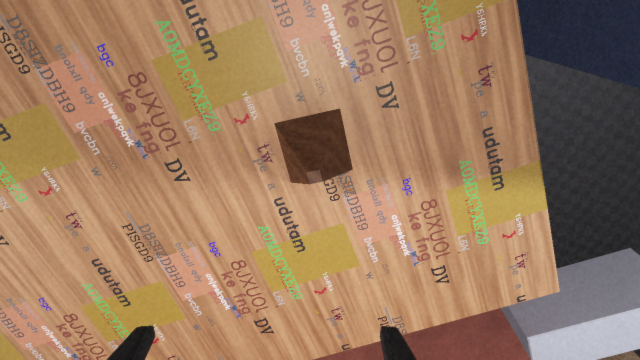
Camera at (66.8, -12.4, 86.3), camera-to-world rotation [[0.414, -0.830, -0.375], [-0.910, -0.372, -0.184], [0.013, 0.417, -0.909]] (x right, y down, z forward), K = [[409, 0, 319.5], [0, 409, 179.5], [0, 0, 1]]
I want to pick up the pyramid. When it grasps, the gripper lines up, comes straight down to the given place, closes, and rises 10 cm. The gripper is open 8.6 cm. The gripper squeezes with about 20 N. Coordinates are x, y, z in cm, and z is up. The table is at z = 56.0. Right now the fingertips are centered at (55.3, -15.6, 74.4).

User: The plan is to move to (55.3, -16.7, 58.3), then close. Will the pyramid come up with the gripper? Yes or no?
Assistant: Yes

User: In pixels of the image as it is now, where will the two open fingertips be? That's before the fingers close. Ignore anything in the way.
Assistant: (246, 173) and (361, 174)

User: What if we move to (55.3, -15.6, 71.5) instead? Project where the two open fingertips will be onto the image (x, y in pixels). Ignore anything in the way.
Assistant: (178, 281) and (370, 282)

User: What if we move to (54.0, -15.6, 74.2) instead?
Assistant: (148, 349) and (363, 349)
